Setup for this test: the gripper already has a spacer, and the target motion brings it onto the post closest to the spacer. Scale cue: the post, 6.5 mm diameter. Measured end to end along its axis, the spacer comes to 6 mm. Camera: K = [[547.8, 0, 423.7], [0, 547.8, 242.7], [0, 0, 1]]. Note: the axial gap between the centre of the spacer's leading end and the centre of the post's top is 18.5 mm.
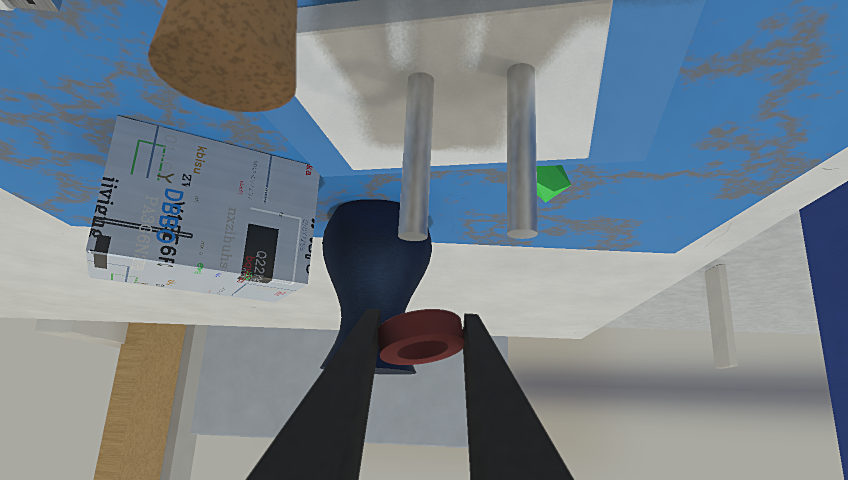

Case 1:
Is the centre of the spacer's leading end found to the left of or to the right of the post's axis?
right
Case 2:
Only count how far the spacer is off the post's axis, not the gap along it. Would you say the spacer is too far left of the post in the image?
No
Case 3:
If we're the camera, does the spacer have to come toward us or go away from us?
toward us
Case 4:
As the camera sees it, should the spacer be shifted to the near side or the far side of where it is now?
the near side
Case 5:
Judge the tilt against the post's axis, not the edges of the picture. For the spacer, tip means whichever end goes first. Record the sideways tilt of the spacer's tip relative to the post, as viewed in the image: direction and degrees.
Left, 11°
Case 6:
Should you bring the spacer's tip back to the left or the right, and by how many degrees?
The right, 11°
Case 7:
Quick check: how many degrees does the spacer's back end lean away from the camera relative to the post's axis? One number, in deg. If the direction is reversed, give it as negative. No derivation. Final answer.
-13
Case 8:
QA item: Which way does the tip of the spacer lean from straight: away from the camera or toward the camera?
The tip leans 13° away from the camera.
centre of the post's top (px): (412, 236)
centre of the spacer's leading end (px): (419, 326)
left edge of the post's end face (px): (398, 235)
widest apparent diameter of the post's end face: 29 px
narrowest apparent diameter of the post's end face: 9 px
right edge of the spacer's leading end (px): (460, 320)
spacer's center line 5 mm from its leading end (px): (422, 347)
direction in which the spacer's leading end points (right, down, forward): [-0.15, -0.86, 0.49]
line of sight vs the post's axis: 72 degrees
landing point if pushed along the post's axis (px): (422, 247)
